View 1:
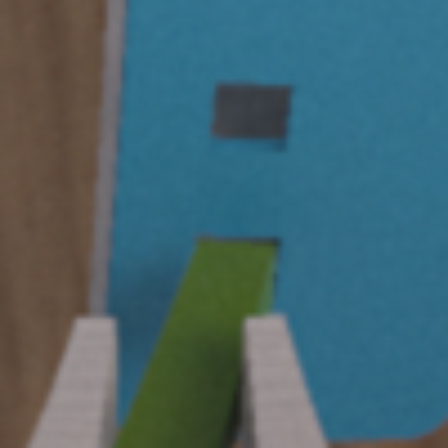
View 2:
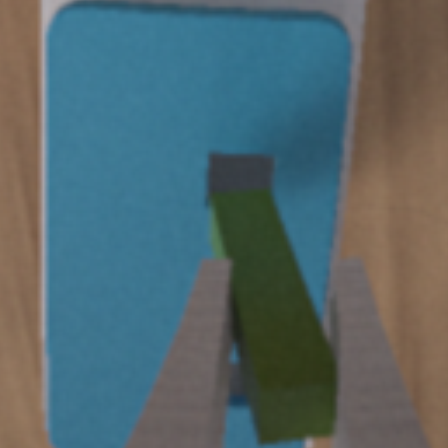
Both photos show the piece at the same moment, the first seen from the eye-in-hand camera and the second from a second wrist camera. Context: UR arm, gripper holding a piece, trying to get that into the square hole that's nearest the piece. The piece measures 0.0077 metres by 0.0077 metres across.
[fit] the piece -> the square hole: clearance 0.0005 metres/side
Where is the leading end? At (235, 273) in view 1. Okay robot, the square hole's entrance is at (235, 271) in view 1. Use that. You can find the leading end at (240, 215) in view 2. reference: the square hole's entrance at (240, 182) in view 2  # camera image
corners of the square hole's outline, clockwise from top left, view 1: (195, 235), (281, 238), (273, 306), (189, 303)
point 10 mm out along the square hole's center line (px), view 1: (235, 322)
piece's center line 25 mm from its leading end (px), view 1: (187, 419)
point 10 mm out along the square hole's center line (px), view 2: (239, 220)
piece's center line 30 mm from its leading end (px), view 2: (282, 355)
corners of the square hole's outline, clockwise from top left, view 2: (208, 152), (276, 155), (271, 210), (205, 207)
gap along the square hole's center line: 5 mm
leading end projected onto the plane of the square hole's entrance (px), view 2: (240, 198)
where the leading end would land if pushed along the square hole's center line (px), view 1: (235, 251)
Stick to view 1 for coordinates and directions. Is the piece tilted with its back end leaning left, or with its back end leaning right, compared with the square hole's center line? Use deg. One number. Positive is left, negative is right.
+9
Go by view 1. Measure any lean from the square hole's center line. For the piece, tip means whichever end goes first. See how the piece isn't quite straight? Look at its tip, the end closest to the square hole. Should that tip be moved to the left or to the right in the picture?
Left
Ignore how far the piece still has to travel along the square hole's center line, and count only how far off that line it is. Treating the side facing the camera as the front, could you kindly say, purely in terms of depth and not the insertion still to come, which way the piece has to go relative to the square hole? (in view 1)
Toward the back
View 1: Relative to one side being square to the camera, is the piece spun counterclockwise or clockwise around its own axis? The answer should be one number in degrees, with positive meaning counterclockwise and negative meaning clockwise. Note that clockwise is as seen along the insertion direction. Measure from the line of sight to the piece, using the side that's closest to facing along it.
+13
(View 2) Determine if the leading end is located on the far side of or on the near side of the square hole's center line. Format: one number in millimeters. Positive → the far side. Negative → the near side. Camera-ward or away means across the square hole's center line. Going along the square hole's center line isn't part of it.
+3
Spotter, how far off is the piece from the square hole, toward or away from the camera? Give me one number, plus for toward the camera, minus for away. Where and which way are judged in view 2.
-3 mm
